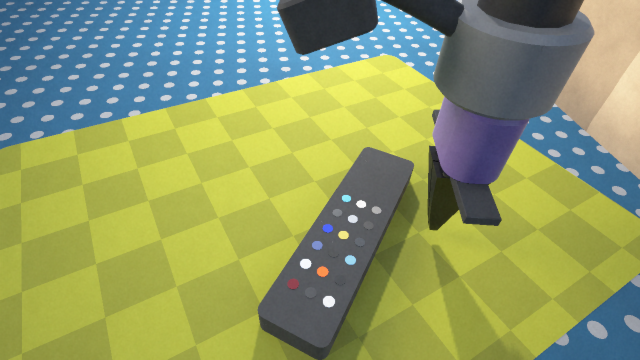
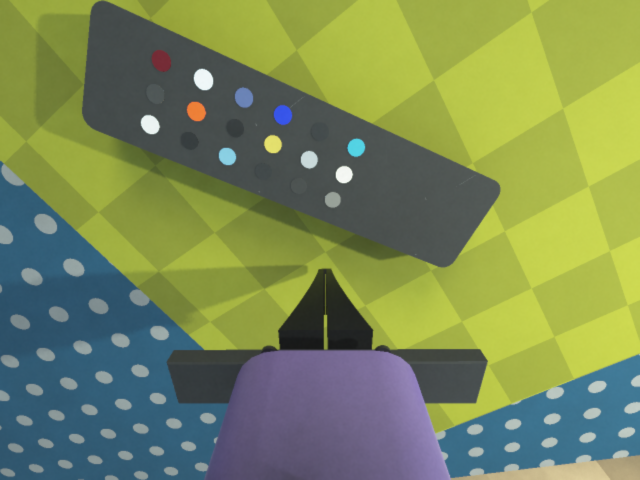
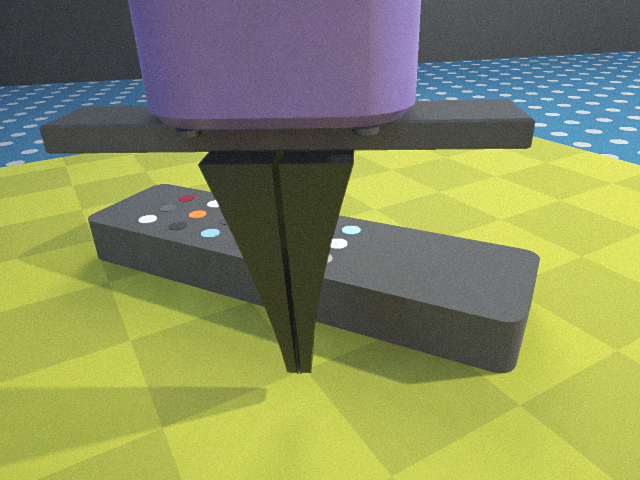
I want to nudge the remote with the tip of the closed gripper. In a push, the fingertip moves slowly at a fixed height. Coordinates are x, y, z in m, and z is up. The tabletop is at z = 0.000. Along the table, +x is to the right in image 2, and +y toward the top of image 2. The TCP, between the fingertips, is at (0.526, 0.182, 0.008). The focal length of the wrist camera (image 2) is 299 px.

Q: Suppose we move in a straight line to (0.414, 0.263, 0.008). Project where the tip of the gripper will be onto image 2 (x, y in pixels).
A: (62, 105)

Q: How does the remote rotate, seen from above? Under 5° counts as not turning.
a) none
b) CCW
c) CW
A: a
